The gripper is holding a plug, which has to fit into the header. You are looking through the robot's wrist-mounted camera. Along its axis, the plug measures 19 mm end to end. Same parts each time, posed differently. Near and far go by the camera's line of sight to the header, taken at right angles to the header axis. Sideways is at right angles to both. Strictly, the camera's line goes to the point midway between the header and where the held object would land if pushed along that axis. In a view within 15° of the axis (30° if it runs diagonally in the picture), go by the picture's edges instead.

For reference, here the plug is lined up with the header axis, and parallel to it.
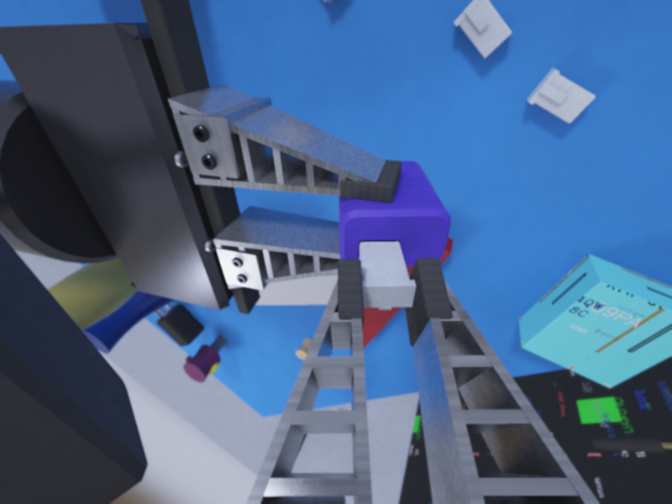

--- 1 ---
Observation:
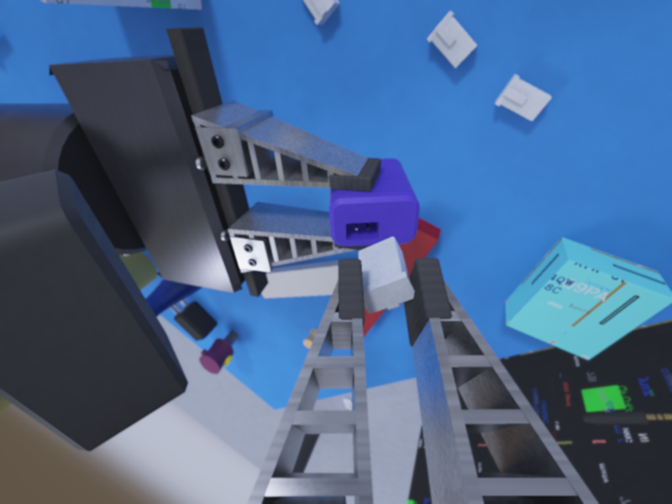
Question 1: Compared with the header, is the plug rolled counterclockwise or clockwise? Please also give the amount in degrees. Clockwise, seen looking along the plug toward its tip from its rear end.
Counterclockwise, 26°
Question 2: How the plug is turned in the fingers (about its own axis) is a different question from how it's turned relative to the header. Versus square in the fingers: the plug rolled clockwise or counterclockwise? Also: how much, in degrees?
Counterclockwise, 28°
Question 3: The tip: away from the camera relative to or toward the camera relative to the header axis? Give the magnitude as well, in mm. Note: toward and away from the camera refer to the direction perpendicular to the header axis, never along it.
Toward, 5 mm
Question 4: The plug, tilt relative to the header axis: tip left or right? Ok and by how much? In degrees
Right, 1°
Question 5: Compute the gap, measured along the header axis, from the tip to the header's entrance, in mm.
20 mm

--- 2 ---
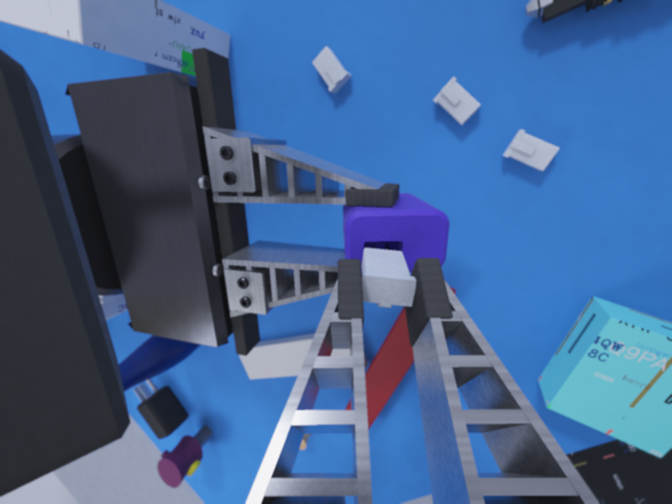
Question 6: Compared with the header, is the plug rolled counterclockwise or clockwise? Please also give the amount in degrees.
Clockwise, 6°
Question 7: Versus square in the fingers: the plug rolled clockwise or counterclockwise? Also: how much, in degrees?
Clockwise, 5°
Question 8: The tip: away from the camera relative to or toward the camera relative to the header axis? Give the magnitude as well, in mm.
Away, 1 mm
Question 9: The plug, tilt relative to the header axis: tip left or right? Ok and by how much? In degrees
Right, 5°
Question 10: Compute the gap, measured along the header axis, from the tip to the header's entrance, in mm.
3 mm

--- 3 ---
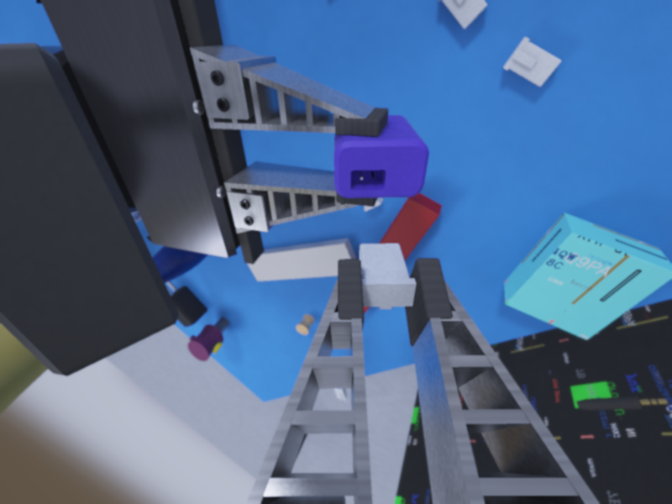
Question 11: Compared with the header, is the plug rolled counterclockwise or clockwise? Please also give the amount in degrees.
0°
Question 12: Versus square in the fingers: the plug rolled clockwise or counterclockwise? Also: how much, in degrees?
0°
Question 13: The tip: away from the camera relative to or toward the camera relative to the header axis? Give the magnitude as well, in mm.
Away, 12 mm
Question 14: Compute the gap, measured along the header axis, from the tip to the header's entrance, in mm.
26 mm

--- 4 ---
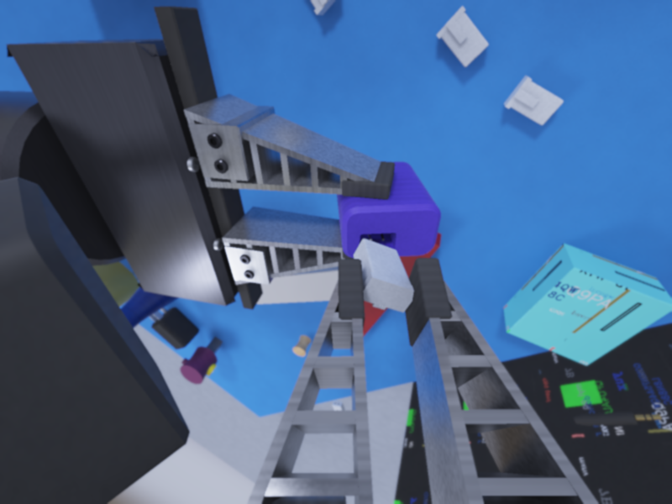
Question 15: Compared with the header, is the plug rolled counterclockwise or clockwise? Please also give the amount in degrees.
Clockwise, 25°
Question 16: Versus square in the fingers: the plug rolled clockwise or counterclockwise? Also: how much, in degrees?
Clockwise, 25°
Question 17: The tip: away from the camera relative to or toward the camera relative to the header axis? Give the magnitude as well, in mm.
Toward, 4 mm
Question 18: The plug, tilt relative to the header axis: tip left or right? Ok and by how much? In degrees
Left, 2°
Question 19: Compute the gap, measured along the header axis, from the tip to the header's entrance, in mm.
10 mm

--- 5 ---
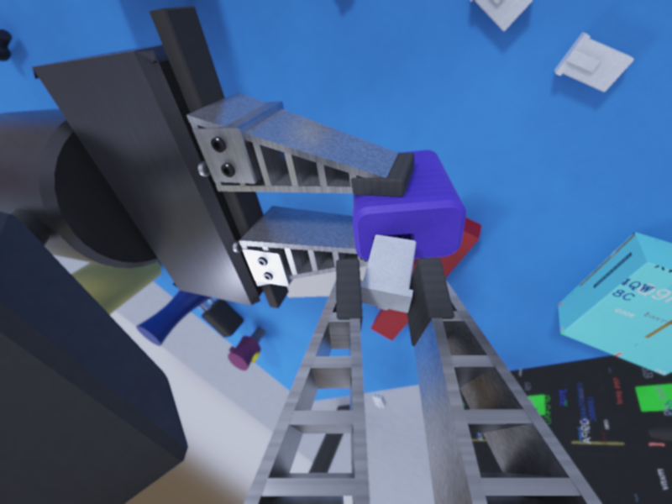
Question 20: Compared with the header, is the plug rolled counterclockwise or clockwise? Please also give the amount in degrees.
Clockwise, 6°
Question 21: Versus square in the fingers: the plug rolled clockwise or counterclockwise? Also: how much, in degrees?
Counterclockwise, 2°
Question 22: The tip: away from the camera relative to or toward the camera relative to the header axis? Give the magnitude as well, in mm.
Toward, 2 mm
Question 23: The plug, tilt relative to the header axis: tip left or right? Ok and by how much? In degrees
Right, 14°
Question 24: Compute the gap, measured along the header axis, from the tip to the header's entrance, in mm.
3 mm

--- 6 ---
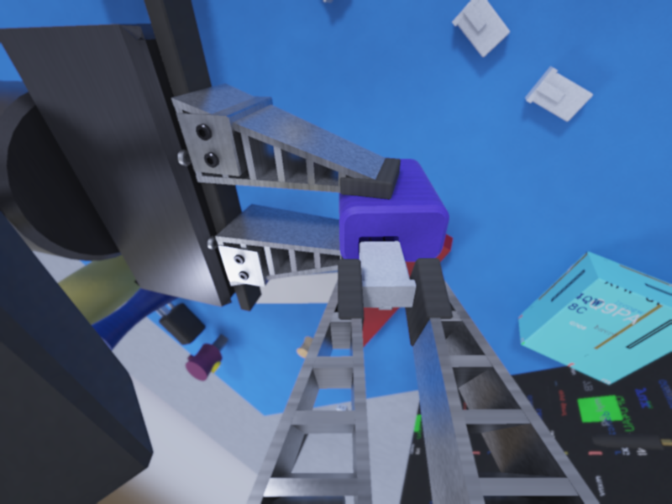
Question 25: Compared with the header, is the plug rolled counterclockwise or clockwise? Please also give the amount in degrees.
0°
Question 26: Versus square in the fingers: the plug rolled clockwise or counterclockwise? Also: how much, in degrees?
0°
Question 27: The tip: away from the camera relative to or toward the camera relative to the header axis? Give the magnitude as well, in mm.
0 mm
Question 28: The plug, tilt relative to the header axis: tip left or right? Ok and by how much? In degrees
0°
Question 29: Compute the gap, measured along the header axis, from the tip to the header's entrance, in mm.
2 mm
